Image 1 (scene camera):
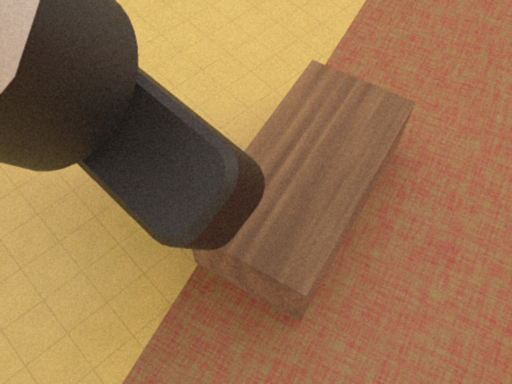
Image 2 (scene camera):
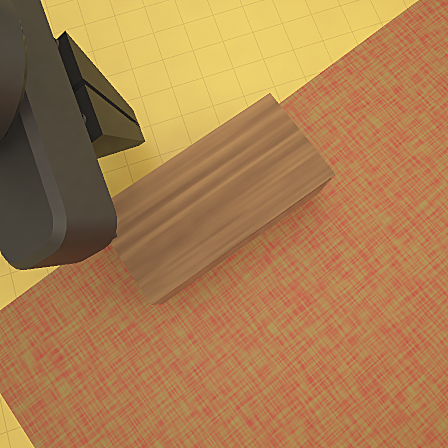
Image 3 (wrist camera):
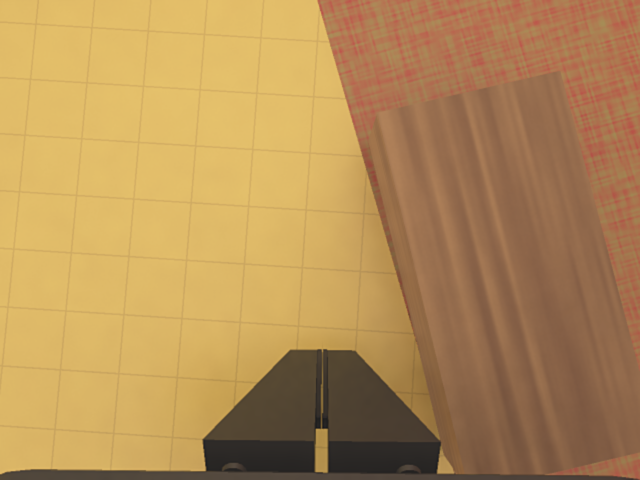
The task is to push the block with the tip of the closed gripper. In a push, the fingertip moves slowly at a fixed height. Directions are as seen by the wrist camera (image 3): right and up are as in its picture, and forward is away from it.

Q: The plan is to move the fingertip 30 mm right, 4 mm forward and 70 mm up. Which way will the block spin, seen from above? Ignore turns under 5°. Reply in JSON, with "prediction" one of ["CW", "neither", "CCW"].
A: {"prediction": "CW"}

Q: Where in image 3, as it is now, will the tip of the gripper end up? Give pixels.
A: (423, 117)

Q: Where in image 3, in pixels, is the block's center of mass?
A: (497, 276)

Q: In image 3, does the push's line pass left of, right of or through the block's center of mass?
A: Left of it

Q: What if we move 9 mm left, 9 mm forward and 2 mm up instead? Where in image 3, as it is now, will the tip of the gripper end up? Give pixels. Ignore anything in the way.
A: (292, 341)

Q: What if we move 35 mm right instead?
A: (443, 354)
